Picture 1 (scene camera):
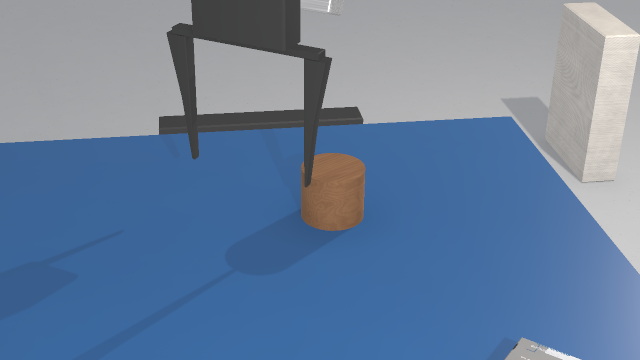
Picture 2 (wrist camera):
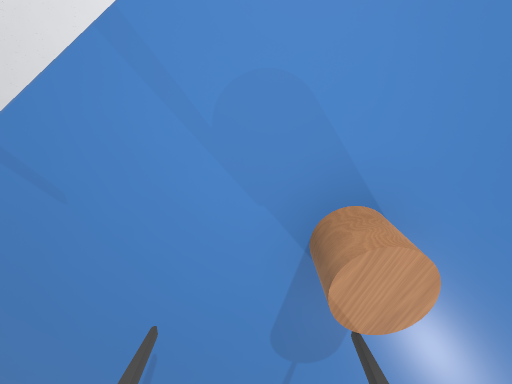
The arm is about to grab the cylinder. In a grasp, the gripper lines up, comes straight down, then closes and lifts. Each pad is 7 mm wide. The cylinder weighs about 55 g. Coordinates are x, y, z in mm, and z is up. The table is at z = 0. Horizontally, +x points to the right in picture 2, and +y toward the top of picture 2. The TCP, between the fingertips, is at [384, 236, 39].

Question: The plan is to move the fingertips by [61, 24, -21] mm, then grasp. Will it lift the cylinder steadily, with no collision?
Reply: Yes.

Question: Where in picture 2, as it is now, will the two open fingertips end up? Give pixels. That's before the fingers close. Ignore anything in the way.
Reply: [273, 266] and [451, 268]

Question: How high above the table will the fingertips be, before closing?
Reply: 18 mm

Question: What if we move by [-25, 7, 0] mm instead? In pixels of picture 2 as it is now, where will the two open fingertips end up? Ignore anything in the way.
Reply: [106, 320] and [304, 322]

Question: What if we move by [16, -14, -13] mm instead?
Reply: [196, 328] and [368, 330]

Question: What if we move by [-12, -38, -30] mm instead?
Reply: [163, 333] and [311, 334]

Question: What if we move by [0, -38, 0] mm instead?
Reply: [166, 379] and [342, 380]

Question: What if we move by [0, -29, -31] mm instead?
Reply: [180, 321] and [329, 323]
